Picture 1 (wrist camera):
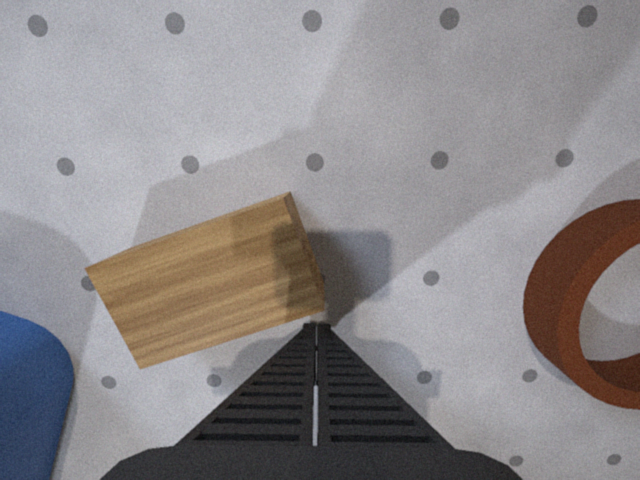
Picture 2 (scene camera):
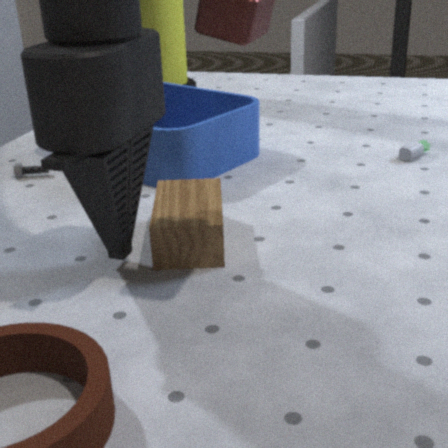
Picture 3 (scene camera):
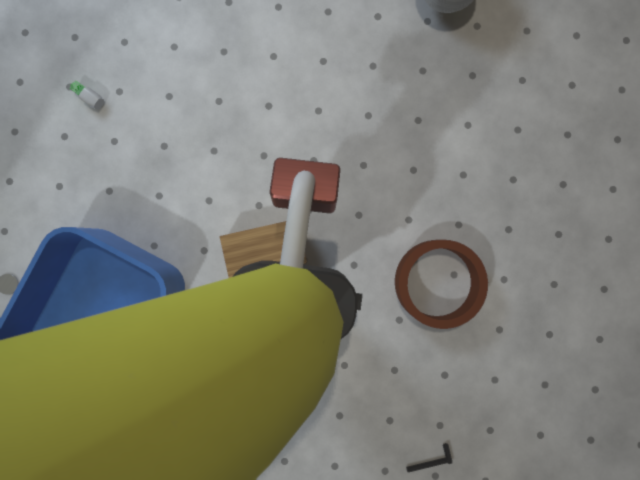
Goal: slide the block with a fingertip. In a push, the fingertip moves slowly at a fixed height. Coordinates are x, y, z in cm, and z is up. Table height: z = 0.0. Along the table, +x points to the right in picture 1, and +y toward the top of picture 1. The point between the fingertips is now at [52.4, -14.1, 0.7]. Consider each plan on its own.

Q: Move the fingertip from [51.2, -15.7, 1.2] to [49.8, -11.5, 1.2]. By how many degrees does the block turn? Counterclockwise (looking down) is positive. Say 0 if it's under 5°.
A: 11

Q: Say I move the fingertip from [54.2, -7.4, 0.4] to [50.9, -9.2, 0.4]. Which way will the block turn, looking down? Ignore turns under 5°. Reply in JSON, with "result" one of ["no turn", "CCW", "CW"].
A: {"result": "no turn"}

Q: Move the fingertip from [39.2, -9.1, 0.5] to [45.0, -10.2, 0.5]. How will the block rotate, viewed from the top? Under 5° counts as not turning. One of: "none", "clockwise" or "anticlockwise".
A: none

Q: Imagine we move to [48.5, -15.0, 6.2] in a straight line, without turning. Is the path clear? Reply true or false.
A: true
